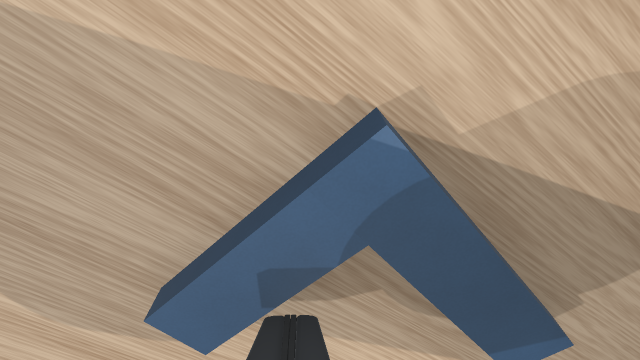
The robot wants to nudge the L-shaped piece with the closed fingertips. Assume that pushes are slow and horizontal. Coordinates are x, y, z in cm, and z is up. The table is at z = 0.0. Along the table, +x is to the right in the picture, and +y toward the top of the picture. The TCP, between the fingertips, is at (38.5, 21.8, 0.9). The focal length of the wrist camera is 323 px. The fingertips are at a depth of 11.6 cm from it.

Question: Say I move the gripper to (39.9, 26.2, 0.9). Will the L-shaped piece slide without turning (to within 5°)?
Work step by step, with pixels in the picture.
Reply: The push goes from (291, 320) to (331, 222).
In the picture, it goes mostly up.
The center of mass is at (374, 266). Projected to the push's height, it's at (375, 270).
The push's line passes left of the center of mass.
Pushing up, left of the center of mass, turns it clockwise.
Answer: No.
